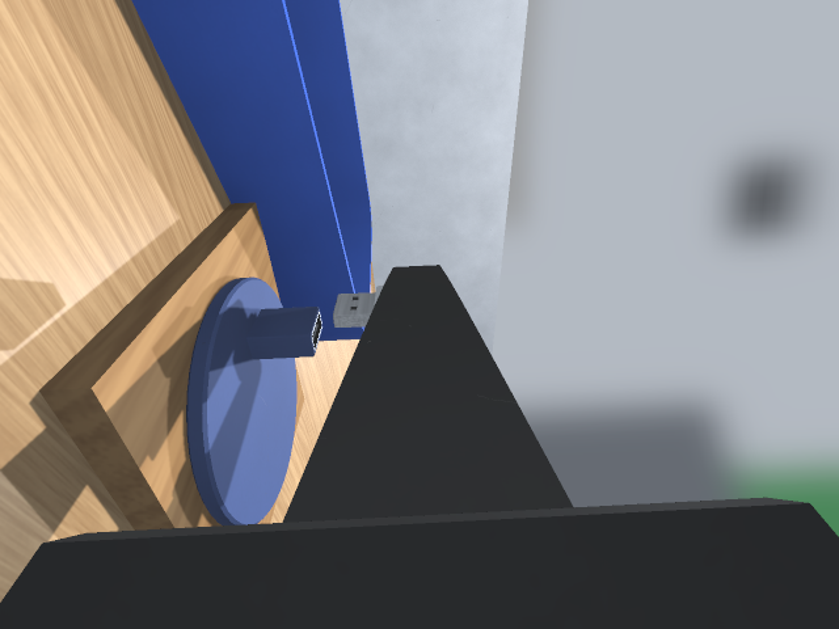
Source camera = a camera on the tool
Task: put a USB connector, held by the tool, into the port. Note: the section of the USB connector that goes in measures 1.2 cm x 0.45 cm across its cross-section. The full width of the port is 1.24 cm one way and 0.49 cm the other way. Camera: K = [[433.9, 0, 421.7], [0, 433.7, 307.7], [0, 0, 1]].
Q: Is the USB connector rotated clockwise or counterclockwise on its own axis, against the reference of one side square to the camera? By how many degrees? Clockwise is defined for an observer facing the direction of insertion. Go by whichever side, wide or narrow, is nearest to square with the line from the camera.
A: 33° counterclockwise
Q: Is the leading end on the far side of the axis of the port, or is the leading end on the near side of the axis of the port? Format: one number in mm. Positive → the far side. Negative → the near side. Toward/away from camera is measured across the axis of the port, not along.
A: -0.8
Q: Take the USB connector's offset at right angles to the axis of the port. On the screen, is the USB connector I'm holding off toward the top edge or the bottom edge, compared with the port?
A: top
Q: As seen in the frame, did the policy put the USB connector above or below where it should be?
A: Above
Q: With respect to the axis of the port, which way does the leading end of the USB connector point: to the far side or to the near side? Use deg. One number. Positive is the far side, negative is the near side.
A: 0
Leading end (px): (336,310)
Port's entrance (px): (317,330)
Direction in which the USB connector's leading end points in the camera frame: [-1.00, 0.04, -0.01]
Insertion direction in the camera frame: [-1.00, 0.05, -0.01]
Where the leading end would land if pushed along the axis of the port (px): (315,311)
